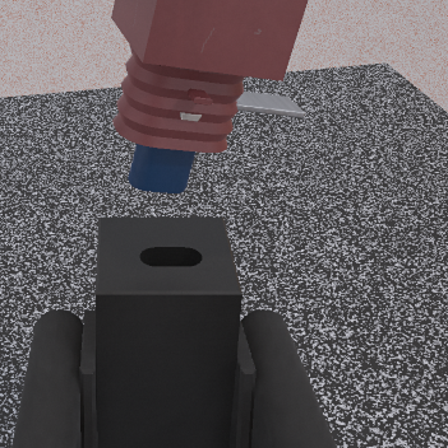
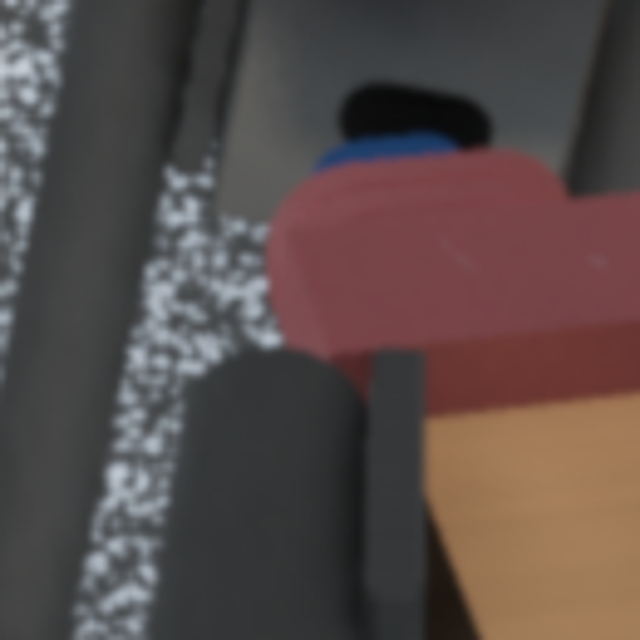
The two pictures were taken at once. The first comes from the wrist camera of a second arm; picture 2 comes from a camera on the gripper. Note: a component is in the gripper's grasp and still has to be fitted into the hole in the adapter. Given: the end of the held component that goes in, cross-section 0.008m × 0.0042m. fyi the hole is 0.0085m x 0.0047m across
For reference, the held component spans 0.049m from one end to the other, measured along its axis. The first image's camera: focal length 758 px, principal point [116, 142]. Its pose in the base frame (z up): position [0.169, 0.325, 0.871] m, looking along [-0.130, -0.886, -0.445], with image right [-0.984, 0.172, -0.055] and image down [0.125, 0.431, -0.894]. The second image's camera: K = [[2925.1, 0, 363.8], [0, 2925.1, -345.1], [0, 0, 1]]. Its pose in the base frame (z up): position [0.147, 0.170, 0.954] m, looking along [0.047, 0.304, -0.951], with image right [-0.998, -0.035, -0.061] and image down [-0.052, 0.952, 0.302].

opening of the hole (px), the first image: [170, 256]
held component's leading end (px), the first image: [156, 185]
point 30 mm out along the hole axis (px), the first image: [178, 45]
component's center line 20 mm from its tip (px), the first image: [193, 42]
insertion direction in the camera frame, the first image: [0.00, 0.90, 0.44]
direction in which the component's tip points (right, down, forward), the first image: [-0.20, 0.90, 0.40]
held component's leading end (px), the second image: [386, 174]
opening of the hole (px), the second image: [415, 126]
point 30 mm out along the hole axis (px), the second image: [423, 437]
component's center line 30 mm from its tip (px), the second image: [539, 520]
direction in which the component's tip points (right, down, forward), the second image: [-0.20, -0.31, 0.93]
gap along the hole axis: 10 mm
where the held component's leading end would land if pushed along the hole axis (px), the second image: [385, 86]
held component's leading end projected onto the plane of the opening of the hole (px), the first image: [154, 248]
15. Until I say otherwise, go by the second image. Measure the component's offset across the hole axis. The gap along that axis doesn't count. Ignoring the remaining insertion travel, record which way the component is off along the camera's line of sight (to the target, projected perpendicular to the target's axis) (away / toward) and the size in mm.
Toward, 2 mm
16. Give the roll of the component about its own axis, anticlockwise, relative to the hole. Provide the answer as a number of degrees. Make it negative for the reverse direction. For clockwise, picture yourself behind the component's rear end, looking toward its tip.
12
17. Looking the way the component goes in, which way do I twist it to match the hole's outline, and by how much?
Clockwise, 12°
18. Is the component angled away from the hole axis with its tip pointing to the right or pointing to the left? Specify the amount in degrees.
left, 12°
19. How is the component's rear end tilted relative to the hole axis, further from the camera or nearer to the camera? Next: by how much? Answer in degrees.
further, 1°
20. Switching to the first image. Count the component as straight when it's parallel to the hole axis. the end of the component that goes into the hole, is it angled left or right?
left
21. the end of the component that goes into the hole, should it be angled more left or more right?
right
